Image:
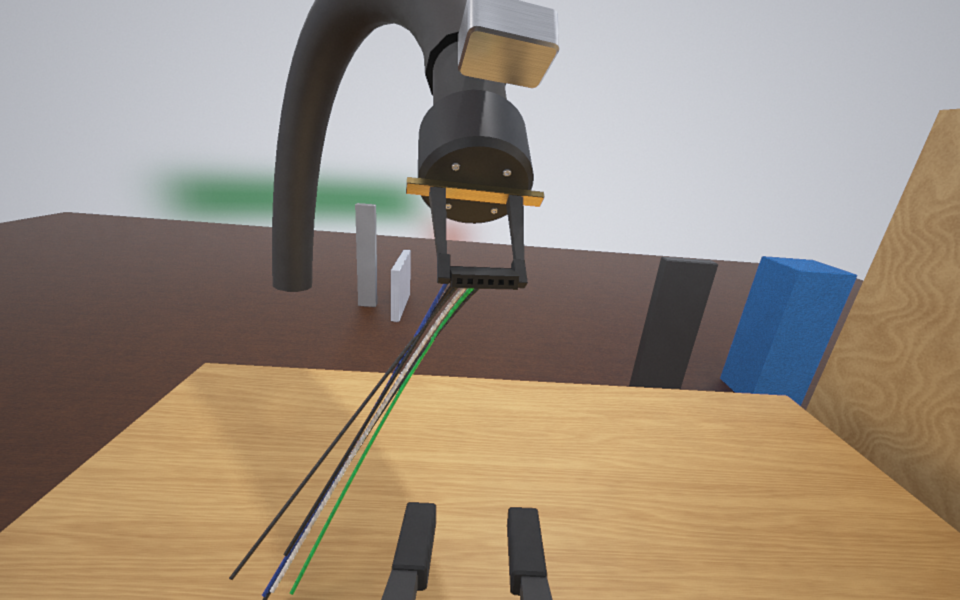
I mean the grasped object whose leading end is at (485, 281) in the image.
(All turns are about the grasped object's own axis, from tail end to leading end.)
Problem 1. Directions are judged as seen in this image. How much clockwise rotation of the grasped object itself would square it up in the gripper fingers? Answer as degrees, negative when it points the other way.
2
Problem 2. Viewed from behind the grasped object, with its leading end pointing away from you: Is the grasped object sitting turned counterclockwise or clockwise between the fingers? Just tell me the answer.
clockwise
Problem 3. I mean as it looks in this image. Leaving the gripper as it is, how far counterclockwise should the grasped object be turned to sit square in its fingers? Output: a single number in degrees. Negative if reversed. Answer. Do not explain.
-2
